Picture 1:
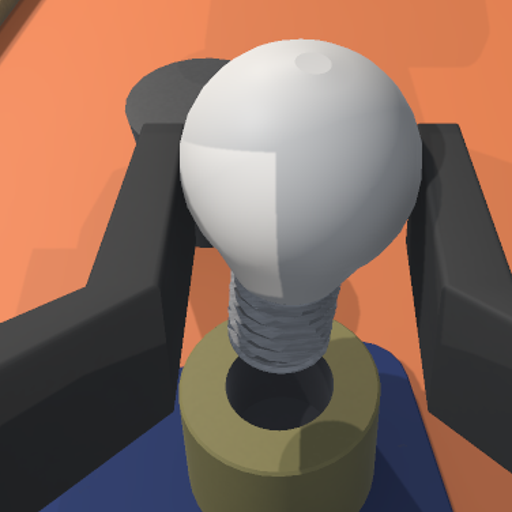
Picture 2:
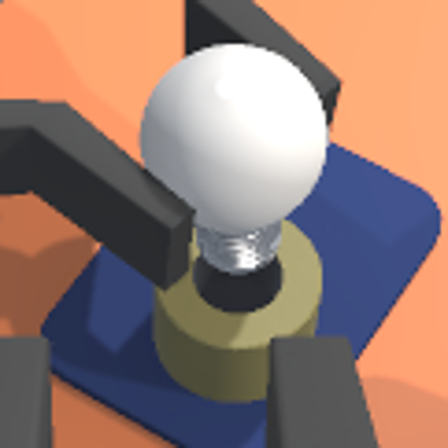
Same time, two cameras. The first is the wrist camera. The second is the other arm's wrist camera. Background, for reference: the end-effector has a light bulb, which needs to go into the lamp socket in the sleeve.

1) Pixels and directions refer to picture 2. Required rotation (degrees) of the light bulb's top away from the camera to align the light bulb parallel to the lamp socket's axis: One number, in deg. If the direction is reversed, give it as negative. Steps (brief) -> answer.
If it were straight, the light bulb would be seen about 32° from end-on
It's seen about 28° from end-on
Its top leans 32 - 28 = 4° towards the camera, so its lower end points away from the camera
So: 4
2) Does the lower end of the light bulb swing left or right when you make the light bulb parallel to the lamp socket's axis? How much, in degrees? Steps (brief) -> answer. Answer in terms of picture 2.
Lower end at (238, 237)
30 mm back along its center line: (233, 140)
If it were straight, that would be at (246, 128)
The difference has a component of 12.4 px left
At about 6.86 px/mm, that's 12.4 / 6.86 = 1.8 mm
Its top leans asin(1.8 / 30) = 3° that way, so its lower end points right
So: left, 3°
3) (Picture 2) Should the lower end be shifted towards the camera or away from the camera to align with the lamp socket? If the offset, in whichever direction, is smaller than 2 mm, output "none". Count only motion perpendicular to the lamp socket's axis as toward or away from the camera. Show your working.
Picture 2: lower end at (238, 237), lamp socket at (237, 274)
Picture 1: lower end at (278, 333), lamp socket at (279, 383)
Let g be the gap along the axis, d the offset away from picture 2's camera, and s the offset to the right in picture 2
s ≈ -0.3 mm
In picture 2 it looks 6.0 mm out along the axis: 0.52 g + 0.86 d = 6.0
In picture 1 it looks 6.4 mm out along the axis: 0.59 g - 0.49 d + 0.65 s = 6.4
Solving: g = 11.3 mm, d = 0.1 mm
So: none
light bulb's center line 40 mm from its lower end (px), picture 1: (309, 94)
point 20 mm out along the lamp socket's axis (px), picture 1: (277, 287)
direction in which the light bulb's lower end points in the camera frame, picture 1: [-0.10, 0.77, 0.63]
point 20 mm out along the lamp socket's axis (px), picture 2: (242, 209)
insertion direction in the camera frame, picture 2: [0.00, 0.48, 0.88]
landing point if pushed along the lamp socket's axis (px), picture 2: (236, 273)
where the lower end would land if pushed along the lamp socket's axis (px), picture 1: (279, 385)
